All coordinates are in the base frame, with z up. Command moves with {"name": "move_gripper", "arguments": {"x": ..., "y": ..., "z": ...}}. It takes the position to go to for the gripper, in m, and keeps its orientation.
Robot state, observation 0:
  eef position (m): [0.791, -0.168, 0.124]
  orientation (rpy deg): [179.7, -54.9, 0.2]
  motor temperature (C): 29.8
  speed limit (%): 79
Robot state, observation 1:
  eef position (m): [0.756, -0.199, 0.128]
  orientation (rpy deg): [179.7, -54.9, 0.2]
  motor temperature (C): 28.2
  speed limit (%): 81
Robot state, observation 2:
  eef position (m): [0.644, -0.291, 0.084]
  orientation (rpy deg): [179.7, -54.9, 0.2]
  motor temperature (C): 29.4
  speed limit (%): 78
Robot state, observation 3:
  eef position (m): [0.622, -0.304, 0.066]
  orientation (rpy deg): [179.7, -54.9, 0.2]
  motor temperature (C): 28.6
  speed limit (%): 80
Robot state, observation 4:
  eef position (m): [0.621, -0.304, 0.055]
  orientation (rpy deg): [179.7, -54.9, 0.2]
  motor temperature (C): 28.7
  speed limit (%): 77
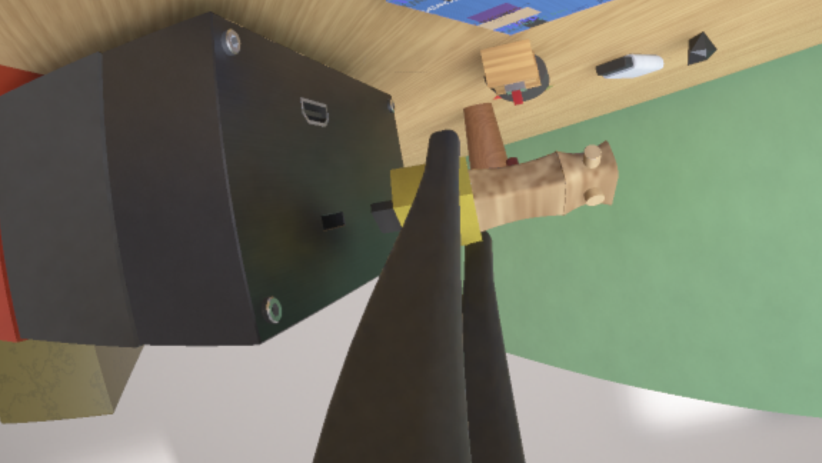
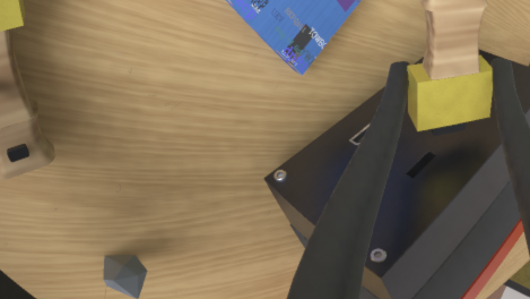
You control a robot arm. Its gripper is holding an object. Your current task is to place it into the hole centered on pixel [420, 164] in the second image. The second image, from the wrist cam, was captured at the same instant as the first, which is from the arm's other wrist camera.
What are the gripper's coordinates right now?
[0.621, -0.304, 0.055]
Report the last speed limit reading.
77%
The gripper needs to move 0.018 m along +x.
{"name": "move_gripper", "arguments": {"x": 0.639, "y": -0.304, "z": 0.055}}
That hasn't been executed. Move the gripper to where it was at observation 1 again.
{"name": "move_gripper", "arguments": {"x": 0.756, "y": -0.199, "z": 0.128}}
